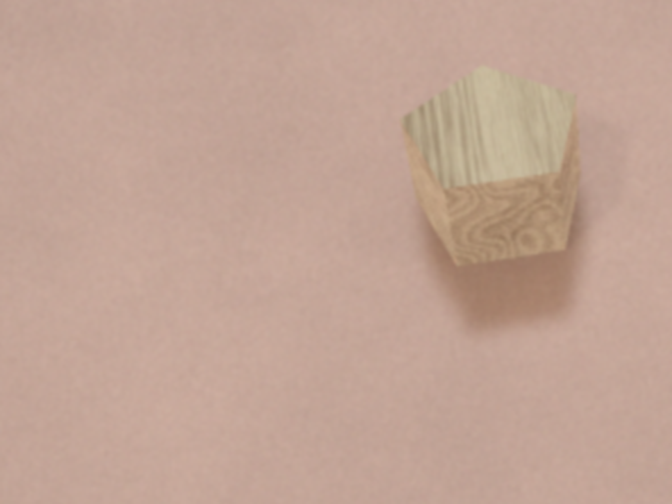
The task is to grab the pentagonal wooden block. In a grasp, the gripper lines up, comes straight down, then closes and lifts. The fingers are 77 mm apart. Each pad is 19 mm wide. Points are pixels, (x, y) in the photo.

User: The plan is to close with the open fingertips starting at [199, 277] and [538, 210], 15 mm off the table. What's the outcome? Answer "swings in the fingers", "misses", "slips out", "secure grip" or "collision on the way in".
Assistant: collision on the way in
